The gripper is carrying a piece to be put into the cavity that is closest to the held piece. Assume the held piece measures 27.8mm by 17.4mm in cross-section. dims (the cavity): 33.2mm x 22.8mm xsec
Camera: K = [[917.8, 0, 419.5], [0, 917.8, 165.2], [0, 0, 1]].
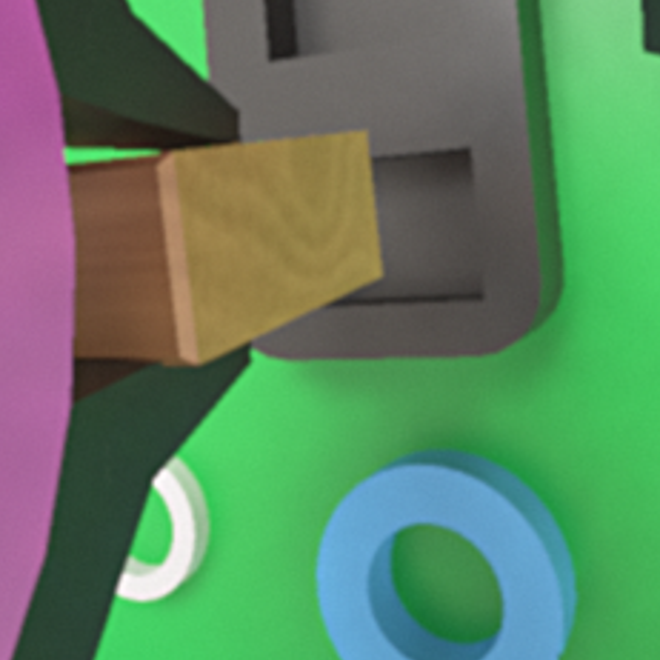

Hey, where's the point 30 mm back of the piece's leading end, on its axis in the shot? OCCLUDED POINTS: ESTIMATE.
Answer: (116, 250)

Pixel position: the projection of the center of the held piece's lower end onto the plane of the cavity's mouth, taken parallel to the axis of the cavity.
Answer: (373, 202)

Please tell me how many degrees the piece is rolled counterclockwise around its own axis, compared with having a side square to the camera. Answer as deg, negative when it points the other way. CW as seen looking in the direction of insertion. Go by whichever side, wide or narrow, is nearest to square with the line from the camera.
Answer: -9

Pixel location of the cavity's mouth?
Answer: (375, 231)

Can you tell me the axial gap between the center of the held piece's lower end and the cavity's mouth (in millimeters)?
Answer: 29.0 mm

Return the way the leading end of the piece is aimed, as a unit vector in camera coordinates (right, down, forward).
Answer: [0.36, -0.08, 0.93]

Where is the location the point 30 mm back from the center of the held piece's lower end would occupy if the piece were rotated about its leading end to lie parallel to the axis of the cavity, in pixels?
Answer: (113, 222)

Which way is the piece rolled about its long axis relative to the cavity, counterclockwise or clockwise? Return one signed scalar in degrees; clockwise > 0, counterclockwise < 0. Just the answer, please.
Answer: 1

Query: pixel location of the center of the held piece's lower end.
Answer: (276, 209)

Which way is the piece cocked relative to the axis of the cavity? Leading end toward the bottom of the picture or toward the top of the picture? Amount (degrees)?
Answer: up, 5°

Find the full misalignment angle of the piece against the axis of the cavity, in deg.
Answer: 5°
